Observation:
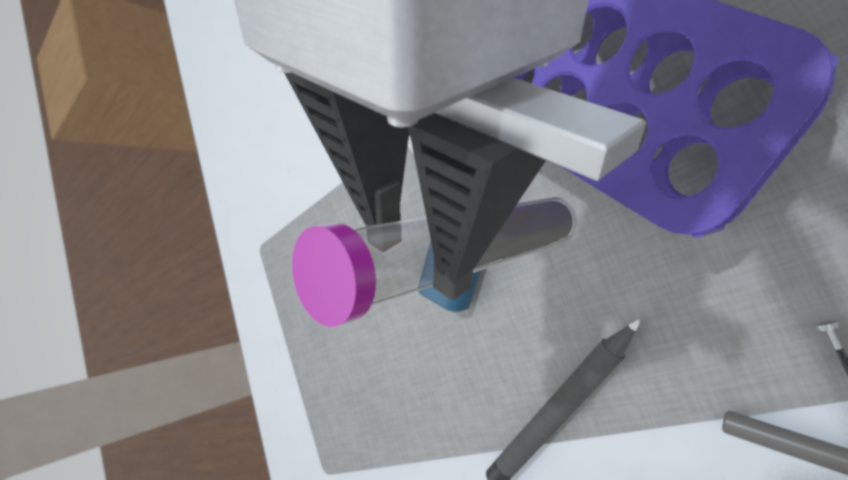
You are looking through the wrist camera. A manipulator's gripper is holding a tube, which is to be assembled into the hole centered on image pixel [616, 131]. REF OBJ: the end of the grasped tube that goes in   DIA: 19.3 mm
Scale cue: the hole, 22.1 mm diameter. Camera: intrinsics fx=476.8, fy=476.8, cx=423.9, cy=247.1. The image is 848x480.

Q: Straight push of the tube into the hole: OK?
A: No. Tilt the tube's rear end 4.9° toward the top of the picture, pivoting on its leading end. Move the tube 37 mm toward the top of the picture and 15 mm to the near side. Then slide it straight in.
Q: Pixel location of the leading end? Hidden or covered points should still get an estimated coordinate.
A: (555,220)
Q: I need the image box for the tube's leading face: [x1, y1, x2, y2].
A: [535, 199, 575, 241]
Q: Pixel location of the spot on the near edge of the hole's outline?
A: (646,132)
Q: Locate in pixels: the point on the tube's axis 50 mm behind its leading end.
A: (485,237)
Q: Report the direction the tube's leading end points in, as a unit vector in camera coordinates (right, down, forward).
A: [0.66, -0.15, 0.74]
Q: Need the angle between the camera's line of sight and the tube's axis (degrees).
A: 26.7°
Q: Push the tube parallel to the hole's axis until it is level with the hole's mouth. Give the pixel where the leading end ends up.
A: (564,220)
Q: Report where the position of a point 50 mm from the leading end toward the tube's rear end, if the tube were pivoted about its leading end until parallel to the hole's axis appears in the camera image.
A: (490,225)
